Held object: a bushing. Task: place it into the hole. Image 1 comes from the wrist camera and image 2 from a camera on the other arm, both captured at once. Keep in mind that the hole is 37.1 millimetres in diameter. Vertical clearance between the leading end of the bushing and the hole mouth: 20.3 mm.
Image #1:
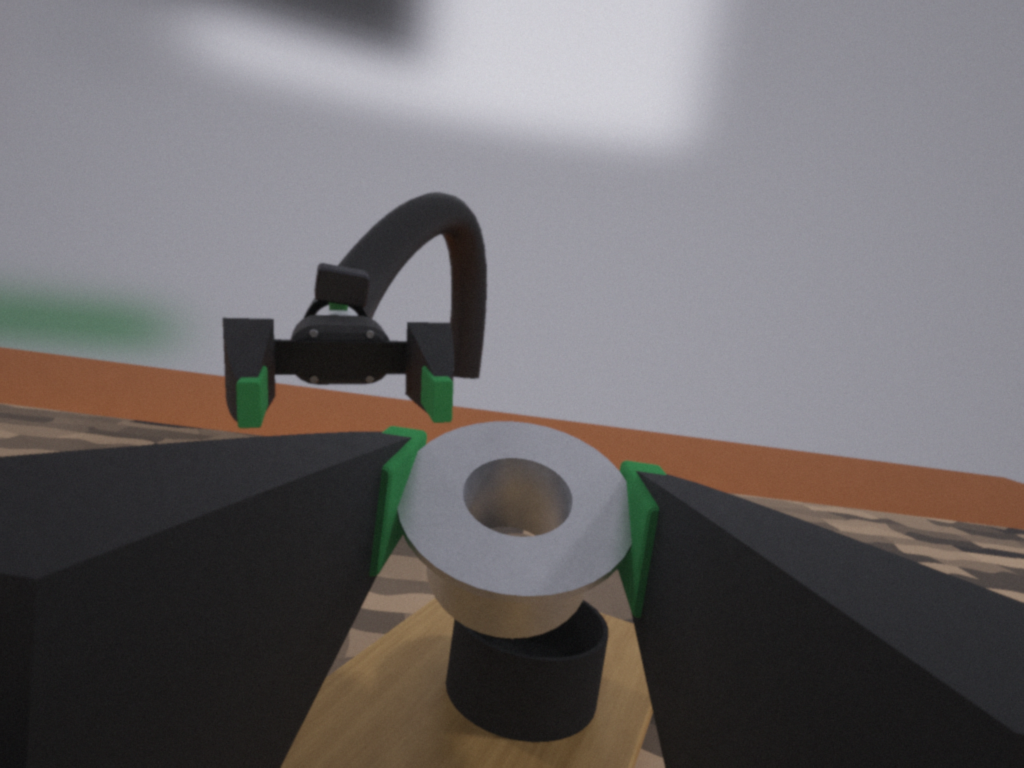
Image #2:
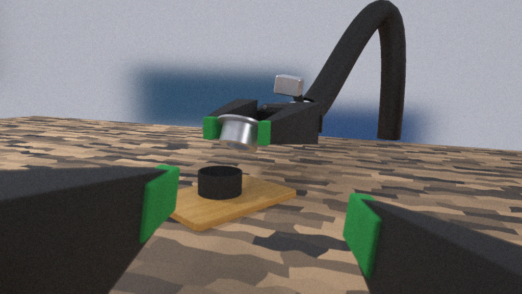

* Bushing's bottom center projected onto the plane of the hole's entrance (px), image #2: (237, 167)
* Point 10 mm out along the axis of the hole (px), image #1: (537, 579)
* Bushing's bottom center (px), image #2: (237, 146)
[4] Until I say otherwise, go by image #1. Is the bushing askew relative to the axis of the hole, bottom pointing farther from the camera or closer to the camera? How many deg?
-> 27° farther
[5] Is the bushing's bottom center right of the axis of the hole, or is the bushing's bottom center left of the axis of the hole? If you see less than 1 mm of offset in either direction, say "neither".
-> Left
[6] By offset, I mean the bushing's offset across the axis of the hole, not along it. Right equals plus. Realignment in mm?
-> 7.6 mm
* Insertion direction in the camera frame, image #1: [-0.14, 0.98, 0.11]
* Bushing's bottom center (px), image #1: (507, 564)
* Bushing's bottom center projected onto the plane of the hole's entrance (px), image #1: (495, 649)
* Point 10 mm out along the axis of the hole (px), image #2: (220, 160)
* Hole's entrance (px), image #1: (532, 615)
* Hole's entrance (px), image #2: (220, 171)
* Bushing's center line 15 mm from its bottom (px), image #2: (241, 131)
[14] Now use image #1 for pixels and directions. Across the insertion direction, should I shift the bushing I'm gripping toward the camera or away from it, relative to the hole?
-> I should shift it away from the camera.
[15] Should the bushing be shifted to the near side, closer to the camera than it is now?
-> No
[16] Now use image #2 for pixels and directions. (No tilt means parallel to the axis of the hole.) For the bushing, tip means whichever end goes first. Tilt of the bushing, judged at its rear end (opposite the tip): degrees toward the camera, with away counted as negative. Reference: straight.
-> -24°
